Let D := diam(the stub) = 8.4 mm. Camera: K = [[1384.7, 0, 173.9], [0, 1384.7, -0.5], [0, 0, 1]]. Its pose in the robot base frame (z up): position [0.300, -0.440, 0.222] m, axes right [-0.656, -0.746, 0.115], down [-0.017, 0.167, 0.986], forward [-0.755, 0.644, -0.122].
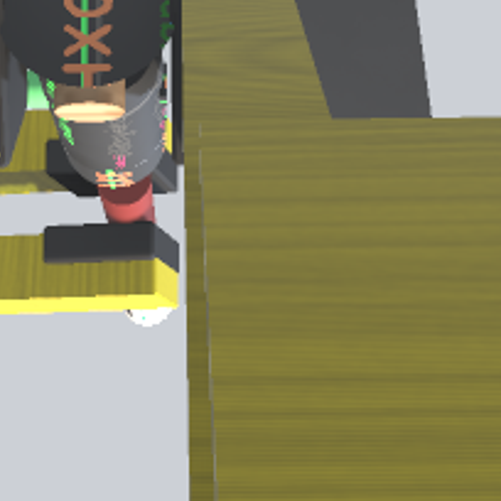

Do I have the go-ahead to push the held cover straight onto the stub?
Yes. It's lined up and straight, so guide it straight on.
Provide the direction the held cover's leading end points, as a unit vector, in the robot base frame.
[-0.72, 0.66, 0.22]
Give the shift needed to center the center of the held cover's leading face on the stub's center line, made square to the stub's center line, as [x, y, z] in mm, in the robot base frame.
[0.0, 0.0, -0.1]
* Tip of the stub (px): [123, 178]
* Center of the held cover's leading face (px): [115, 137]
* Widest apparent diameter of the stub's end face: 55 px
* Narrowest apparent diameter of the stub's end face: 53 px
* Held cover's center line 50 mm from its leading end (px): [90, 15]
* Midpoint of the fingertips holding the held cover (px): [98, 19]
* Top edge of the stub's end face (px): [123, 151]
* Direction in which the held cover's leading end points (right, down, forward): [0.01, 0.34, 0.94]
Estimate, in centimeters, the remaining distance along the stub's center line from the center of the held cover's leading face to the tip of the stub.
Unclear when looking along the axis: about 2.2 to 4.5 cm. A side view would help.
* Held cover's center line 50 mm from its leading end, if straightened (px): [90, 14]
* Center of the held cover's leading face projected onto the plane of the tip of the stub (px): [123, 178]
